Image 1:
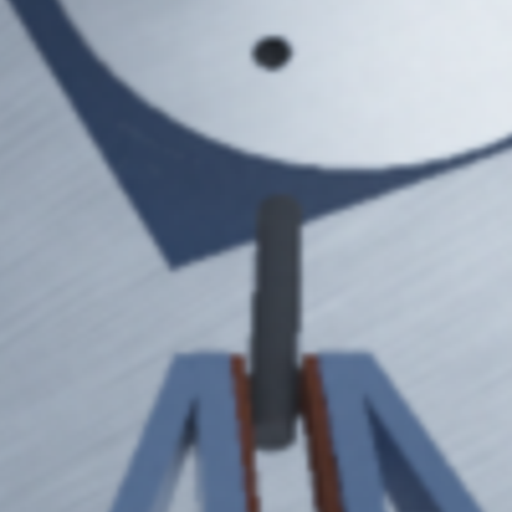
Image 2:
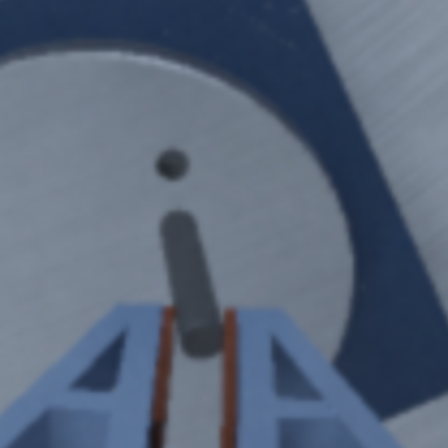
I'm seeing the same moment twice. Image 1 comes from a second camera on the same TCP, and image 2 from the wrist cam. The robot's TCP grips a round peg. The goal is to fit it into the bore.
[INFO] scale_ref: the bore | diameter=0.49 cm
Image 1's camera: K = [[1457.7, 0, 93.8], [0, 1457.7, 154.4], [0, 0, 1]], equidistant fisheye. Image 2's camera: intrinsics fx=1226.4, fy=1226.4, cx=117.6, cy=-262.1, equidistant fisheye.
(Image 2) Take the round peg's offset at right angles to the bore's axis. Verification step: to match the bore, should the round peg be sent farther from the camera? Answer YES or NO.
YES

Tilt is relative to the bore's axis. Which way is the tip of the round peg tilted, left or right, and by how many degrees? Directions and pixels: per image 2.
Left, 5 degrees

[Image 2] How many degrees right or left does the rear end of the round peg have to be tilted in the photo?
5° left.
